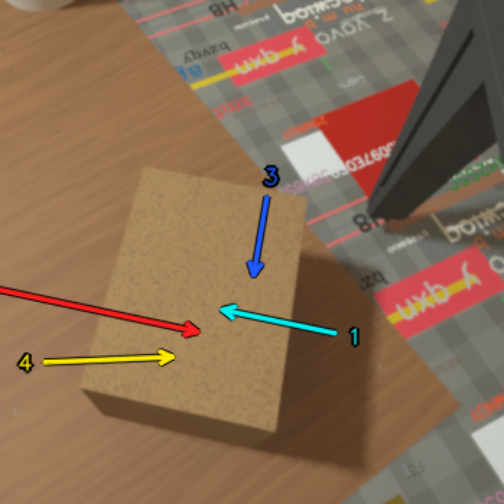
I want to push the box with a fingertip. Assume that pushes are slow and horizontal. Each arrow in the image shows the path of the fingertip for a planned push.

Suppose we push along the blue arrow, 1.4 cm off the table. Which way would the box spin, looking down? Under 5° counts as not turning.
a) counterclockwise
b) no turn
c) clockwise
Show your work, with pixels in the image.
The push goes from (266, 197) to (253, 274).
In the image, it goes mostly down.
The center of mass is at (199, 312). Projected to the push's height, it's at (197, 325).
The push's line passes right of the center of mass.
Pushing down, right of the center of mass, turns it clockwise.
Answer: c
